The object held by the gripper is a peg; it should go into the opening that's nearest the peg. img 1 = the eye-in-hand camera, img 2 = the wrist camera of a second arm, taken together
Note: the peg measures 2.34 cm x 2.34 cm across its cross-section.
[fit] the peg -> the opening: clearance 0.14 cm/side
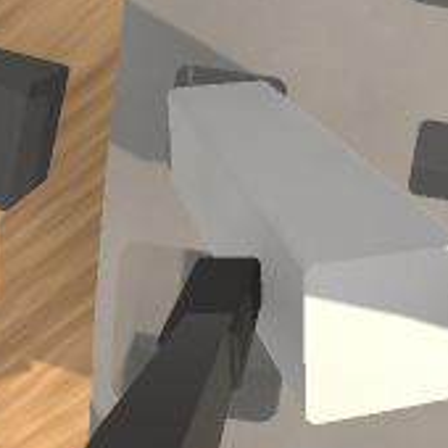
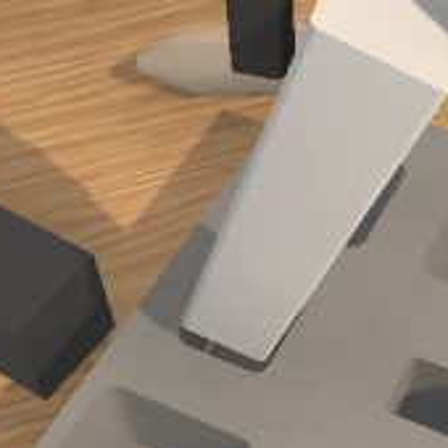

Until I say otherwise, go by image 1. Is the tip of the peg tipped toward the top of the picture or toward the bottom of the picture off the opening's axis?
Up
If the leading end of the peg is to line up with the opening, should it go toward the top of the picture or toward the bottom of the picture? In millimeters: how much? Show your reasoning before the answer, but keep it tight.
Tip at x=220, y=134, opening at x=225, y=126
Gap along the axis ≈ 6.3 mm
Pushed straight in, it lands at x=224, y=128
Its miss has a component of 2.7 px toward the bottom of the picture
Scale that way ≈ 4.19 px/mm
Offset = 2.7 / 4.19 = 0.6 mm
=> Up, 0.6 mm
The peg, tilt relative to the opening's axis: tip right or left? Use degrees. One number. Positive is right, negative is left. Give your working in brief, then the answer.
Tip at x=220, y=134
50 mm back along its center line: x=280, y=206
If it were straight, that would be at x=180, y=190
The difference has a component of 97.3 px right
At about 5.57 px/mm, that's 97.3 / 5.57 = 17.5 mm
Its tail end leans asin(17.5 / 50) = 20° that way, so its tip points left
=> -20
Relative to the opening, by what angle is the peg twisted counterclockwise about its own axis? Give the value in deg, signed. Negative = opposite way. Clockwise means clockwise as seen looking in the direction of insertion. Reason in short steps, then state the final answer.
Across its tip, its midline runs from x=169, y=139 to x=270, y=129
Matched to the opening, that would run from x=170, y=130 to x=269, y=137
So it's rolled about 9° counterclockwise
=> +9
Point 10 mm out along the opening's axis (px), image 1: x=218, y=134
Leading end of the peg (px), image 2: x=237, y=307
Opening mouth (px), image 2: x=240, y=320
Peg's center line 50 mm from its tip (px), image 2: x=296, y=198
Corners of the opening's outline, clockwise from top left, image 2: x=221, y=270, x=307, y=302, x=262, y=376, x=172, y=339
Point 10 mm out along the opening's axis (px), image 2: x=238, y=296
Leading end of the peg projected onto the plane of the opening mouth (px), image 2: x=239, y=322
